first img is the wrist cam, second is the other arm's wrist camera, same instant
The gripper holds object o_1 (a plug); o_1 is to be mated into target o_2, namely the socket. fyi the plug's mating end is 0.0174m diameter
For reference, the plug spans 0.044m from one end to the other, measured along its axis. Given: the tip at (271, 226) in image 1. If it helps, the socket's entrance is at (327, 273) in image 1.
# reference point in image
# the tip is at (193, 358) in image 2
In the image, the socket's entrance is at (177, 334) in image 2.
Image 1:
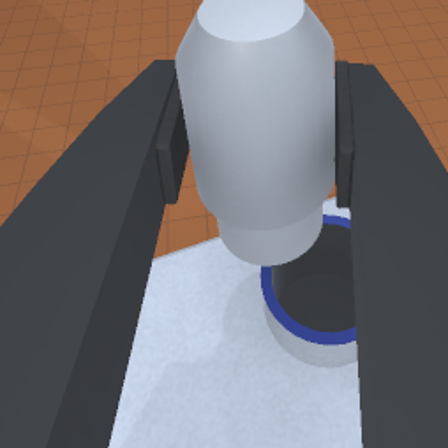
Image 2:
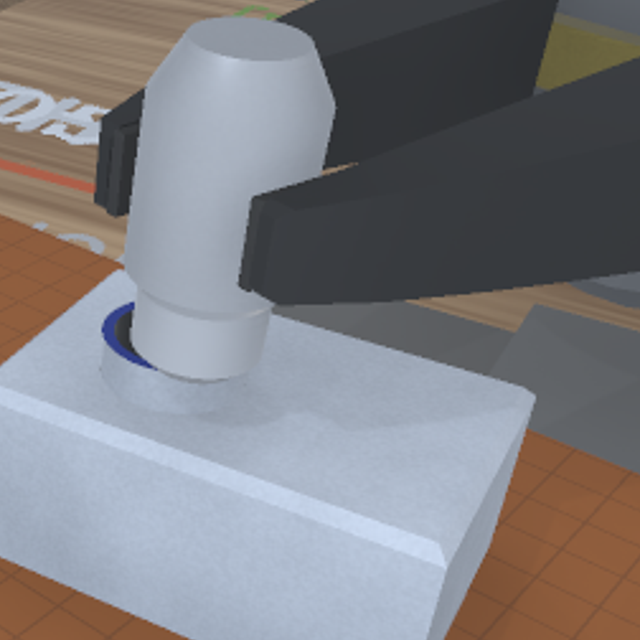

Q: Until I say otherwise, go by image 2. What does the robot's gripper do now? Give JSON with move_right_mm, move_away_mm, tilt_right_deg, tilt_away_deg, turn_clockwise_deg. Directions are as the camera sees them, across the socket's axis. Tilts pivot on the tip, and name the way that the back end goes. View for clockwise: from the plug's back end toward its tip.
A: {"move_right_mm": -2.5, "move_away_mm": 10.9, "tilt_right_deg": -2, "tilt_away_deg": 2, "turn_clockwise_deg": 0}
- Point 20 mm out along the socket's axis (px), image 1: (332, 188)
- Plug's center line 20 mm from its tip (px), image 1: (263, 140)
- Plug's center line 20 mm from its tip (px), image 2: (216, 225)
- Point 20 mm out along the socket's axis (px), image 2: (194, 205)
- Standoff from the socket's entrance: 3 mm
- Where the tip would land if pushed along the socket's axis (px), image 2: (190, 376)
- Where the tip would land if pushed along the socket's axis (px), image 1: (271, 237)
